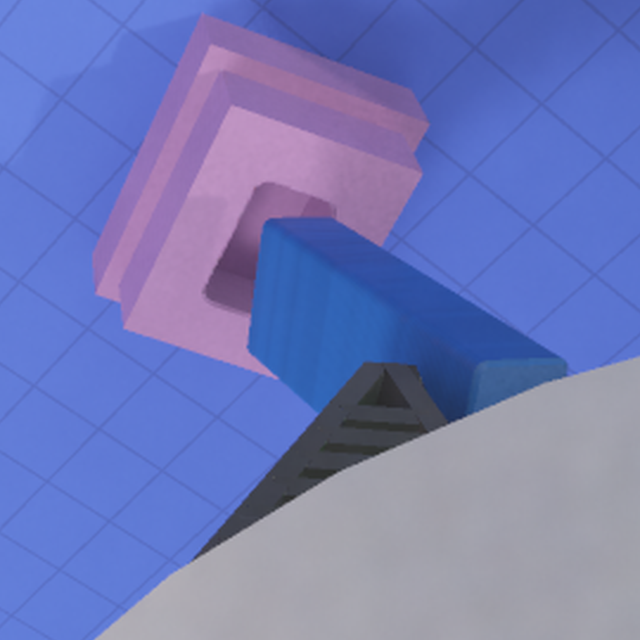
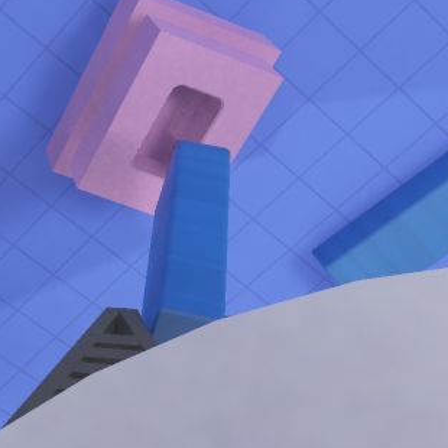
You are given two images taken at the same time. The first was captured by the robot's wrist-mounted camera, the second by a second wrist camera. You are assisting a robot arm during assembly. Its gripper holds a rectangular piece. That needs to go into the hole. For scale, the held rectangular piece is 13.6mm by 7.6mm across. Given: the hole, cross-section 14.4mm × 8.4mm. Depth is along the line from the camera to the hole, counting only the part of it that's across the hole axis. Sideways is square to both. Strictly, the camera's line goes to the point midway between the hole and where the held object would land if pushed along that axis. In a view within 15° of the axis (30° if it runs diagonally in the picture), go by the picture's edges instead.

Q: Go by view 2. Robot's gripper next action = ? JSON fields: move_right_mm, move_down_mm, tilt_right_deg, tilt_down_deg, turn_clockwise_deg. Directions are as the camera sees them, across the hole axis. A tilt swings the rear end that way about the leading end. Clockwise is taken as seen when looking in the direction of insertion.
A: {"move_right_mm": 0.2, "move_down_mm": -2.7, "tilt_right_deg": 15, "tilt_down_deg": -10, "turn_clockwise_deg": 16}
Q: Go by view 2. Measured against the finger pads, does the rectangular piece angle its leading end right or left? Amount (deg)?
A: right, 14 deg
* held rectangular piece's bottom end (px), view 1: (289, 285)
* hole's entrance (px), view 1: (268, 253)
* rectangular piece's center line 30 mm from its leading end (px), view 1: (453, 407)
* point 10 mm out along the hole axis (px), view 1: (281, 302)
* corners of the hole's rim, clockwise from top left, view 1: (261, 179), (338, 206), (274, 323), (200, 298)
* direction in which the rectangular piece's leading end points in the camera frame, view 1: [-0.22, -0.39, 0.89]
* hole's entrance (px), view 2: (176, 135)
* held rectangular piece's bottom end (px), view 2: (191, 182)
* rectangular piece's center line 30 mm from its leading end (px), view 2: (179, 315)
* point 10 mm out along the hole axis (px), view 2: (193, 160)
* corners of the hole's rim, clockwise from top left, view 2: (176, 83), (225, 102), (176, 184), (129, 167)
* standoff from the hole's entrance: 11.6 mm
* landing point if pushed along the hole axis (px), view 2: (172, 151)
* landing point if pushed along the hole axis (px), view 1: (273, 229)
